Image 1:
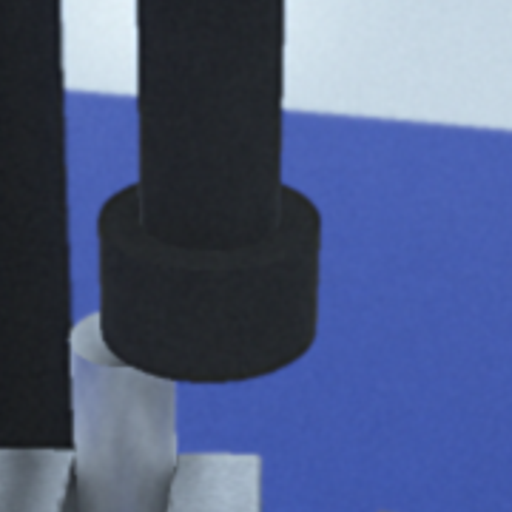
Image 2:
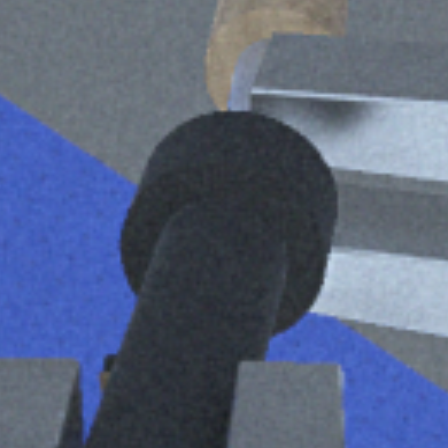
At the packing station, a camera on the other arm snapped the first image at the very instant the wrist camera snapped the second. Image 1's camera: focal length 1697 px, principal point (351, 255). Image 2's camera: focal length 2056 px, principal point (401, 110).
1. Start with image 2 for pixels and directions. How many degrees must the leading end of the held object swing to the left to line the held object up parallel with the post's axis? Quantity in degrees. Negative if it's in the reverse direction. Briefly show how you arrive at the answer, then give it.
Leading end at (239, 199)
30 mm back along its center line: (192, 355)
If it were straight, that would be at (214, 355)
The difference has a component of 21.5 px to the left
At about 10.99 px/mm, that's 21.5 / 10.99 = 2.0 mm
Its tail end leans asin(2.0 / 30) = 4° that way, so its leading end points to the right
So: 4

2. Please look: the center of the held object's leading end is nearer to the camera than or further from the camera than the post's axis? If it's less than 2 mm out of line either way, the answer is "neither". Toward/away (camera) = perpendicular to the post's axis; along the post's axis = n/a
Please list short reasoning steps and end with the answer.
Image 2: leading end at (239, 199), post at (245, 264)
Image 1: leading end at (209, 328), post at (122, 336)
Let g be the gap along the axis, d the offset away from image 2's camera, and s the offset to the right in image 2
s ≈ -1.6 mm
In image 2 it looks -6.6 mm out along the axis: 0.5 g + 0.86 d + 0.01 s = -6.6
In image 1 it looks 0.6 mm out along the axis: 0.83 g + 0.12 d - 0.55 s = 0.6
Solving: g = 0.8 mm, d = -8.1 mm
So: nearer

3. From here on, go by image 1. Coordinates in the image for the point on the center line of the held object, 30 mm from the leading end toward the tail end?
(210, 32)

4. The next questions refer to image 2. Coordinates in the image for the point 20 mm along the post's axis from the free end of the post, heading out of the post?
(229, 367)

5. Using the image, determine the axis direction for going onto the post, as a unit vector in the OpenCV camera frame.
[0.01, -0.43, 0.90]

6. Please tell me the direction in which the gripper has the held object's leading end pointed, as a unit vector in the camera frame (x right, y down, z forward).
[0.07, -0.43, 0.90]

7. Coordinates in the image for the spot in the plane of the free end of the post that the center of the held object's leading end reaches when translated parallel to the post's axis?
(240, 195)

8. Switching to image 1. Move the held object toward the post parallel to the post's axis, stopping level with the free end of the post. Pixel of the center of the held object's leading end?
(209, 335)
